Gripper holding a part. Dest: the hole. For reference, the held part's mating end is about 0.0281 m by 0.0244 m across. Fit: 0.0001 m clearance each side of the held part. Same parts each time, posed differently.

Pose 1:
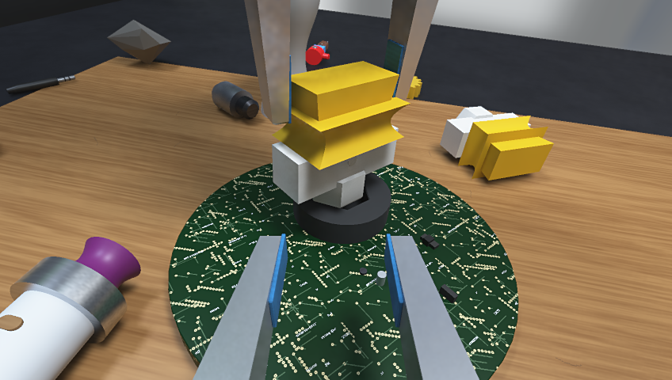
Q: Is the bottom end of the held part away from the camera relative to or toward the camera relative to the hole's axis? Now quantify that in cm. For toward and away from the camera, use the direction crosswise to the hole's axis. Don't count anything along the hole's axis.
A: Toward, 0.5 cm
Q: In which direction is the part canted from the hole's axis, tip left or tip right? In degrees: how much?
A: Right, 1 degree
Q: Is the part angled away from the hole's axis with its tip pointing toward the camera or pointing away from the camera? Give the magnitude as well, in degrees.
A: Toward, 2 degrees
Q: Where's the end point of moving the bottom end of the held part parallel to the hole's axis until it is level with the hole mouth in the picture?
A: (334, 196)
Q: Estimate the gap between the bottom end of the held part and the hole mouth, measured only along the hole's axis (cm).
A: 0.3 cm

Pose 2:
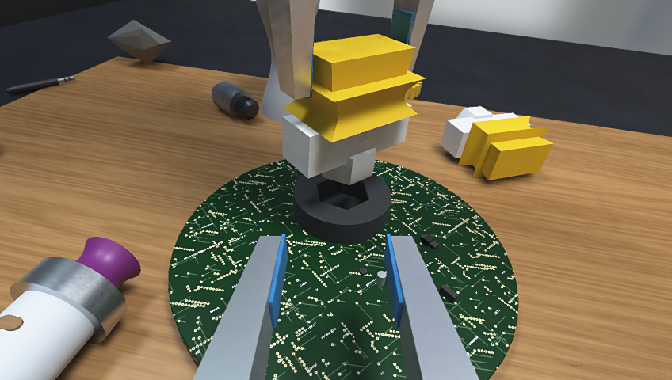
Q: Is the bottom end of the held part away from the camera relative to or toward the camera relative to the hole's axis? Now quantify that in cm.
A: 0.0 cm
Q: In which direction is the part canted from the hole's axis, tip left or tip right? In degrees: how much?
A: 0 degrees
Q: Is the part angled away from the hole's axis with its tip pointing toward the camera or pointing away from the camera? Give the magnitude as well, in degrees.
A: 0 degrees
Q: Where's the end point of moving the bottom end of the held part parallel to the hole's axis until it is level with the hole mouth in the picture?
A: (342, 191)
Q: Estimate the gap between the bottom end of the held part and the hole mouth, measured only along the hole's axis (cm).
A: 1.4 cm

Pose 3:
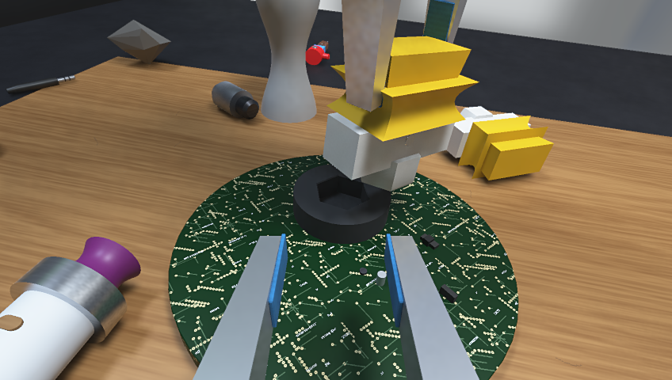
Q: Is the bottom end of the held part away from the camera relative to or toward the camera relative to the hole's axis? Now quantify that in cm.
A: Toward, 0.6 cm
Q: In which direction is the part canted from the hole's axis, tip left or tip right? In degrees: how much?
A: Left, 2 degrees
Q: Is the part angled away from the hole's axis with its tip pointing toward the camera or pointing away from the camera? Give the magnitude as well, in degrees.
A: Toward, 3 degrees
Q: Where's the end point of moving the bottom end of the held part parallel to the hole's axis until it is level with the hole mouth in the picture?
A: (378, 203)
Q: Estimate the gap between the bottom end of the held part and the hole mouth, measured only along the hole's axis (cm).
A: 1.8 cm

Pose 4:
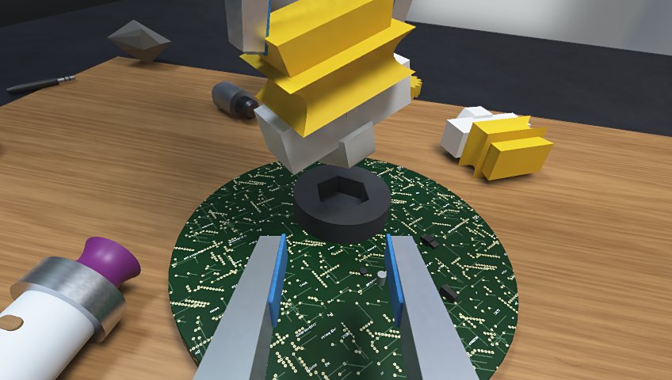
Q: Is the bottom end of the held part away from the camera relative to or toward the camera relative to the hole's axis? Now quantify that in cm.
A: Toward, 1.2 cm
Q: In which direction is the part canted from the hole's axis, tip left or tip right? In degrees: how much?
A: Right, 12 degrees
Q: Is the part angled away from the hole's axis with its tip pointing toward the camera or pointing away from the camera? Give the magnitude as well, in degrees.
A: Away, 12 degrees
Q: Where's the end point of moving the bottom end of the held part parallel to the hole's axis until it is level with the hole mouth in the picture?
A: (338, 205)
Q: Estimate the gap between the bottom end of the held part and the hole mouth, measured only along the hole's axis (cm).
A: 3.3 cm

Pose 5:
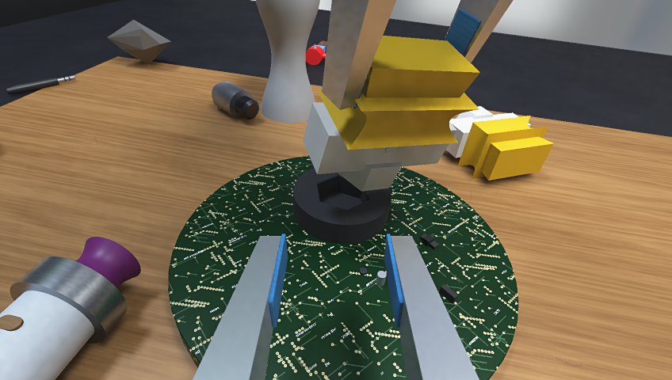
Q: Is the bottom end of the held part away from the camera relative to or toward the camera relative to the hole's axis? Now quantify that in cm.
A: Toward, 0.9 cm
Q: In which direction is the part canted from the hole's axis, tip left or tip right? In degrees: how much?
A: Left, 10 degrees
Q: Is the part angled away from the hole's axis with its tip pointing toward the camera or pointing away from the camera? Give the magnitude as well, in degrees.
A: Away, 8 degrees
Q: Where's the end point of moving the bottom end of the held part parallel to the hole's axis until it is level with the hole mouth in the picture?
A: (359, 204)
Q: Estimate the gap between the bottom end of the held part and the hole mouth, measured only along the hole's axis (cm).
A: 2.0 cm

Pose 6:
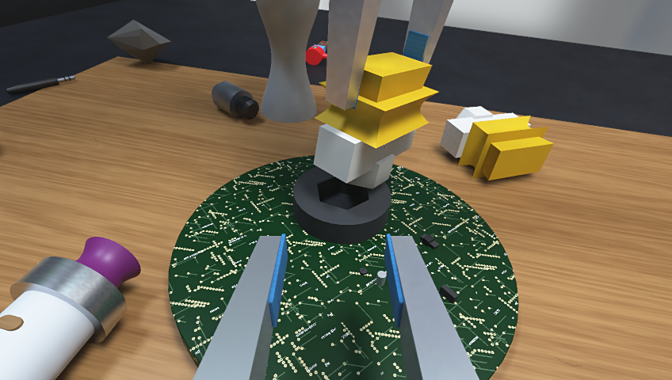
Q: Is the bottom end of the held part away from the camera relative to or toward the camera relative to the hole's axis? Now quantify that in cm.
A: Away, 0.9 cm
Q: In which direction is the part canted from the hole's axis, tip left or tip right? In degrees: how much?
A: Left, 4 degrees
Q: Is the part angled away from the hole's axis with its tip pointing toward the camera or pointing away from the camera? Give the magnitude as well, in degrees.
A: Toward, 4 degrees
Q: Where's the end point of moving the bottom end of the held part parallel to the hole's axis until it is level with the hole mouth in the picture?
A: (360, 182)
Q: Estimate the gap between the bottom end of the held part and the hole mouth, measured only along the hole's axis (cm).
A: 0.5 cm

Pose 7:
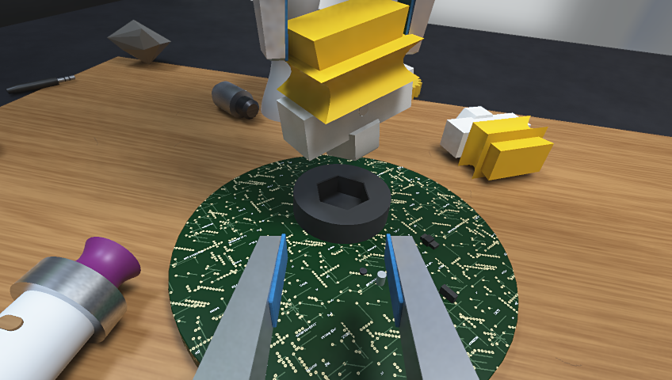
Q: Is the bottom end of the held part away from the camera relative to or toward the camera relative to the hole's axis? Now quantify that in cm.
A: Away, 0.3 cm
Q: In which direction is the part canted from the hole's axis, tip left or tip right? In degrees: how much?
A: Right, 7 degrees
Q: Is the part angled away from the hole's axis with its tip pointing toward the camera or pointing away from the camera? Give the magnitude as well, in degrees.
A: Away, 8 degrees
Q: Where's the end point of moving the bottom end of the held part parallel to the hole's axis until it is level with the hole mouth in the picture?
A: (345, 187)
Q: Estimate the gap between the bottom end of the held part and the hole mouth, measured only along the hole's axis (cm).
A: 2.7 cm

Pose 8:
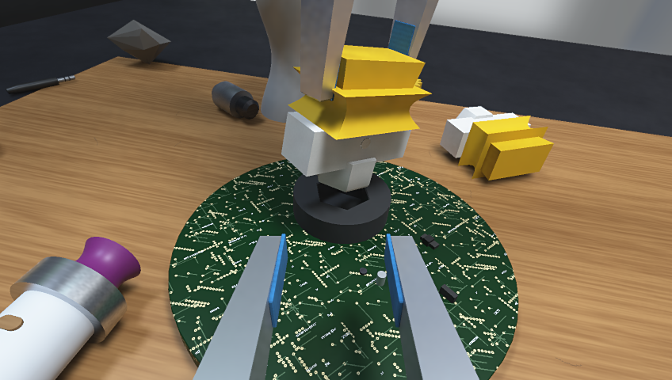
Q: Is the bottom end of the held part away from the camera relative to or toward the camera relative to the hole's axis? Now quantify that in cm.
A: Toward, 0.5 cm
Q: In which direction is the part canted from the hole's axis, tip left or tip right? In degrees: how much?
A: Left, 7 degrees
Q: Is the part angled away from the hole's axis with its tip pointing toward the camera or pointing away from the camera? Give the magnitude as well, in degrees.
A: Toward, 7 degrees
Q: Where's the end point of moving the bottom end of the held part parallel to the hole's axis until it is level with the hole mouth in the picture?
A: (339, 196)
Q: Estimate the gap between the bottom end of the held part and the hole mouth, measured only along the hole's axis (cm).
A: 1.2 cm
